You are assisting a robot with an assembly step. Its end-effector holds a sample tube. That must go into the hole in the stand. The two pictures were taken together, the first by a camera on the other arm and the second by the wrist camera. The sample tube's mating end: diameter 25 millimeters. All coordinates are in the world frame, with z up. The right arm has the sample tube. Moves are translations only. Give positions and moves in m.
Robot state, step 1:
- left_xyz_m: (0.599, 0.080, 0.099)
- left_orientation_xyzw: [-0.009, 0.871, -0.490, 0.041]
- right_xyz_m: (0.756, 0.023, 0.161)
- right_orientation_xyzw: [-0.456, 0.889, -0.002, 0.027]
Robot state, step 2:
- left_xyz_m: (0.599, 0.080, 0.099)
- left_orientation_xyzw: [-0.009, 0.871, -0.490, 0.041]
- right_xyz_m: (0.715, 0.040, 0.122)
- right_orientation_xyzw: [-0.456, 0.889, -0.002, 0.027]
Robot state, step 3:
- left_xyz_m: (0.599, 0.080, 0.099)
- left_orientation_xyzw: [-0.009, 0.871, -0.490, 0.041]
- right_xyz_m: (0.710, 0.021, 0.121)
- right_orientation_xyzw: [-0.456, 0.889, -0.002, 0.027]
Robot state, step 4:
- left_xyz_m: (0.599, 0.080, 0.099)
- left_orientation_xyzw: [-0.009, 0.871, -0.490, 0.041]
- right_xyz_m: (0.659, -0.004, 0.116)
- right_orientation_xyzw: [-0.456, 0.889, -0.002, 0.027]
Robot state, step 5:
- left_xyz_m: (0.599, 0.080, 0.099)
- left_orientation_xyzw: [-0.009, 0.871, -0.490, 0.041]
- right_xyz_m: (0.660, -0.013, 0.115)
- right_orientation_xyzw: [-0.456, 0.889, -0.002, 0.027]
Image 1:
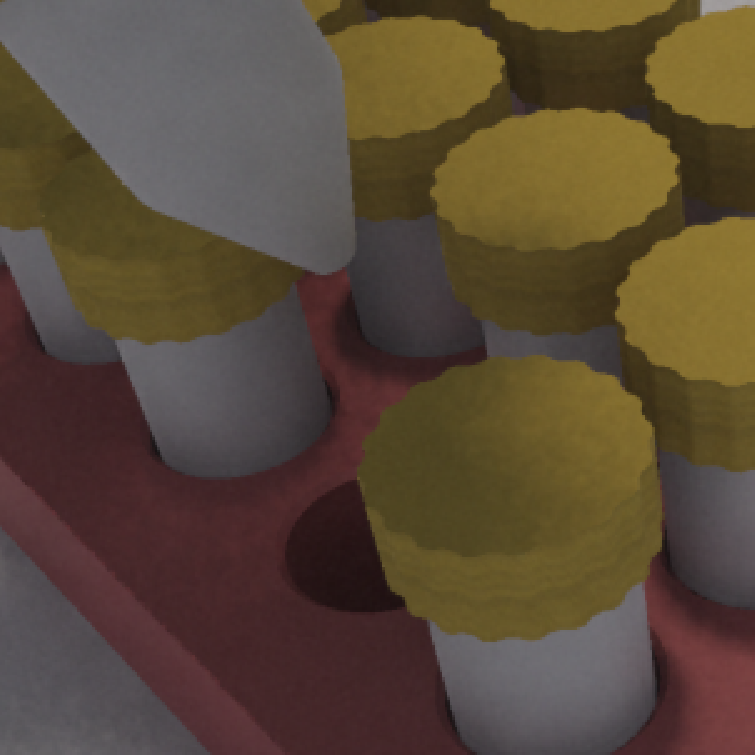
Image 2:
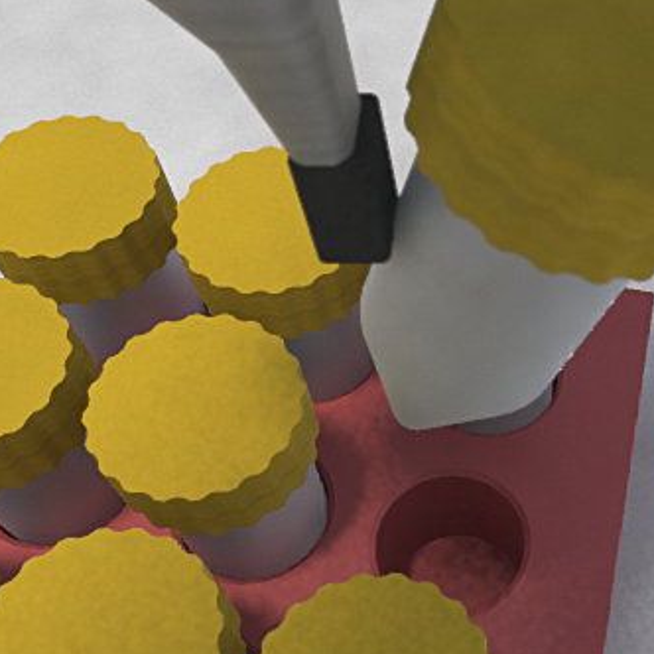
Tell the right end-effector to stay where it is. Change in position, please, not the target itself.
(0.000, 0.000, 0.000)

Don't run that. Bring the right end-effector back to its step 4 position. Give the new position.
(0.659, -0.004, 0.116)

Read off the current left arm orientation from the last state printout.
[-0.009, 0.871, -0.490, 0.041]
